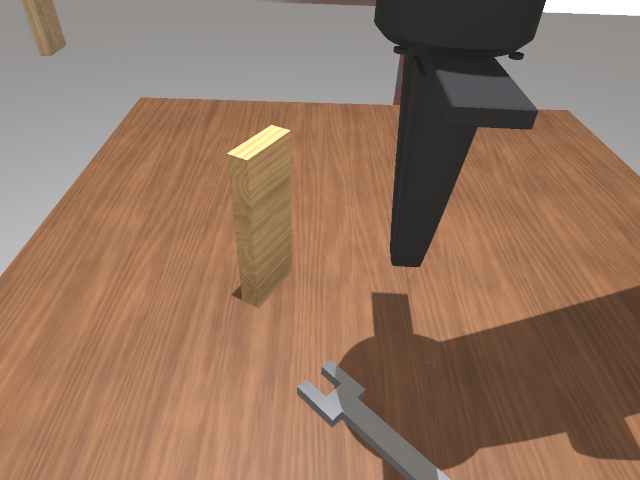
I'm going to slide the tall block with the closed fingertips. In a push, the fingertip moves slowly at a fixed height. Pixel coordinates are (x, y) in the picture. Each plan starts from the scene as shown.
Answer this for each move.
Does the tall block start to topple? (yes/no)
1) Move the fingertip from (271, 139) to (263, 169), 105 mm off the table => yes
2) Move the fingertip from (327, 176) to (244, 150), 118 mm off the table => yes
